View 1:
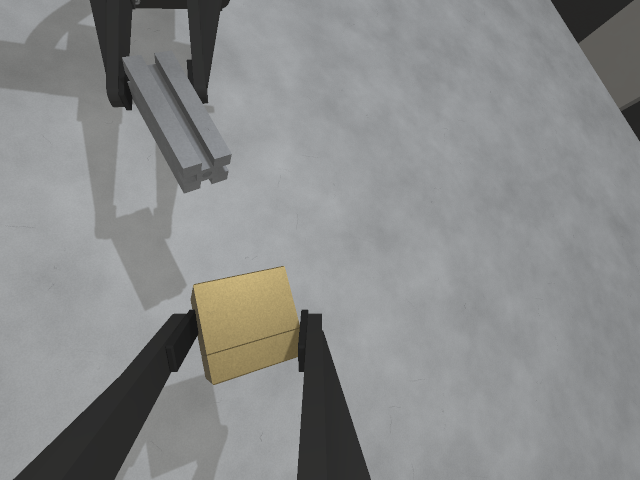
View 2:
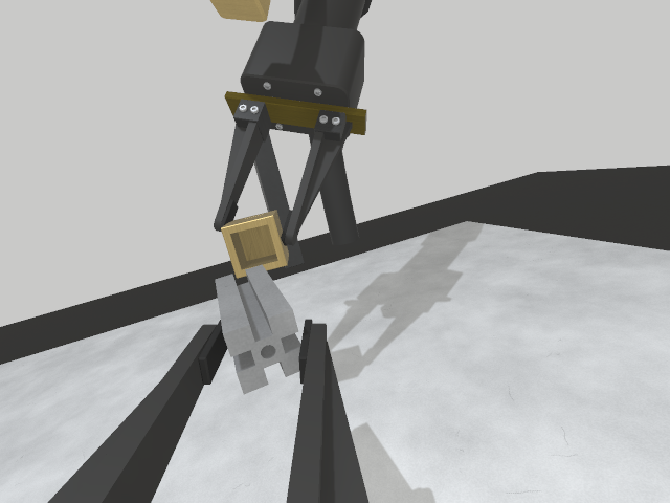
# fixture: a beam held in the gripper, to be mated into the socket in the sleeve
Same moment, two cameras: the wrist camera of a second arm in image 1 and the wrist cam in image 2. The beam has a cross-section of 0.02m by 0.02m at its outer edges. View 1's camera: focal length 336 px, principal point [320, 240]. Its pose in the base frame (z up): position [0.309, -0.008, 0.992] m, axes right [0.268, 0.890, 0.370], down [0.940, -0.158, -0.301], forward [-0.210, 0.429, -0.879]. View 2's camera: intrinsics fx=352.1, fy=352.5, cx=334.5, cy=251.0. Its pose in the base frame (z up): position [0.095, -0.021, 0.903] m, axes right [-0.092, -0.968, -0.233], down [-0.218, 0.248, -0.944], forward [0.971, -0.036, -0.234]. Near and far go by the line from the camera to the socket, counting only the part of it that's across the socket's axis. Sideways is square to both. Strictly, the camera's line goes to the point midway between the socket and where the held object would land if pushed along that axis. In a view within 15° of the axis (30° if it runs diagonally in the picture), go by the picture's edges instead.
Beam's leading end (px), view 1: [207, 174]
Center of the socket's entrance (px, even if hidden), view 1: [234, 282]
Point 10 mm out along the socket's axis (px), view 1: [228, 256]
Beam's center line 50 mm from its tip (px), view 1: [154, 80]
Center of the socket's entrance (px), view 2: [254, 247]
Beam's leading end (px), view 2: [245, 293]
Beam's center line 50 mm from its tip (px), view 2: [265, 345]
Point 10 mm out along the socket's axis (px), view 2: [252, 251]
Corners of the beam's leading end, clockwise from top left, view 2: [214, 279], [262, 264], [274, 306], [229, 321]
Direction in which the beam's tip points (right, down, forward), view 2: [-0.35, -0.20, 0.91]
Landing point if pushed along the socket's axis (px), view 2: [258, 264]
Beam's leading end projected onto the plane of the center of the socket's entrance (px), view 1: [232, 287]
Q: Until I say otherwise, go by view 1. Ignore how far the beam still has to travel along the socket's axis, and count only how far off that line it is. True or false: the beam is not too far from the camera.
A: False
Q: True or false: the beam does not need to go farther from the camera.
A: True
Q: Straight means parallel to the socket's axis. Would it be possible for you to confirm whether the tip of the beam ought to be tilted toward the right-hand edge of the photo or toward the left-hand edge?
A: It ought to be tilted toward the left-hand edge.
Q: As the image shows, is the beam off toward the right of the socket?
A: No
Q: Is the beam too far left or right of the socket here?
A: left
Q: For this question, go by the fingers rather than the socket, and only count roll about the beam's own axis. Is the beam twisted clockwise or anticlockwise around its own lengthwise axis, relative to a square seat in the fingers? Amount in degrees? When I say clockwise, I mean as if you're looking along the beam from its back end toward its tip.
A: Anticlockwise, 12°
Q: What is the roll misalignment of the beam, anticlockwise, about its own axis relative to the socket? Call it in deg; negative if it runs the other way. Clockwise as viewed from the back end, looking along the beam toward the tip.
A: -1
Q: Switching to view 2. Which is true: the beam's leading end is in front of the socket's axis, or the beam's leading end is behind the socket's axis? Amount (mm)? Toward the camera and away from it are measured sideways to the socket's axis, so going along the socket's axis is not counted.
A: Behind, 7.5 mm
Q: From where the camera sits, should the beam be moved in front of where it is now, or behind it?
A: in front
